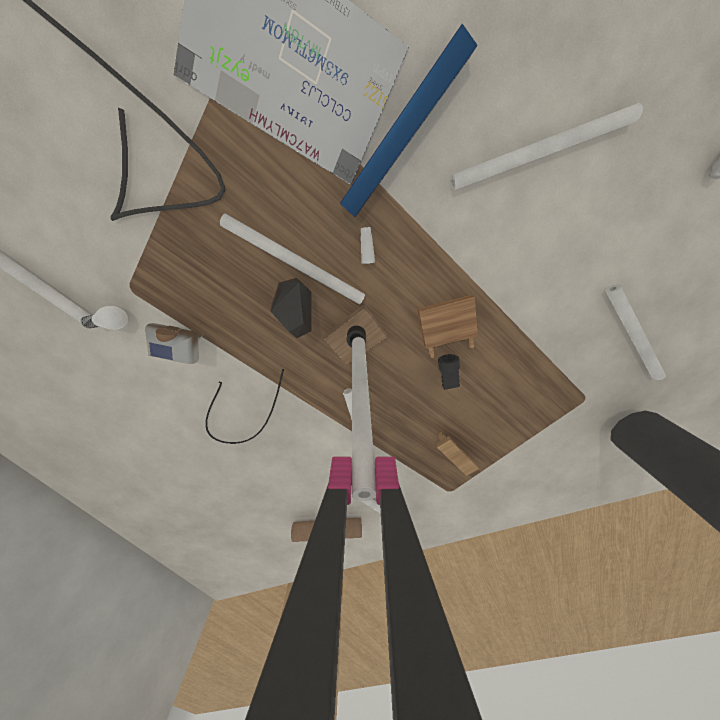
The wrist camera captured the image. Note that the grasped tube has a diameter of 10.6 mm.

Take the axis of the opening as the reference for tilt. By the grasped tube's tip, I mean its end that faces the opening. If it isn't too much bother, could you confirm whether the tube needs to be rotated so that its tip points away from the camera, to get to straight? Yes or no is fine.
Yes
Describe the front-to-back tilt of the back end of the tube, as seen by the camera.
Leaning away from the camera
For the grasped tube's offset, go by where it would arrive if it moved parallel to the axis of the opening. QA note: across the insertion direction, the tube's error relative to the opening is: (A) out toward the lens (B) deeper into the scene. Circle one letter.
A
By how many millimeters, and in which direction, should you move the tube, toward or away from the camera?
4 mm away from the camera
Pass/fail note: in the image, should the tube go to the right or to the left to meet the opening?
To the left
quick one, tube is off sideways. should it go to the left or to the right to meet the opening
to the left
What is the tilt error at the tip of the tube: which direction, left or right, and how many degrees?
Left, 1.7°
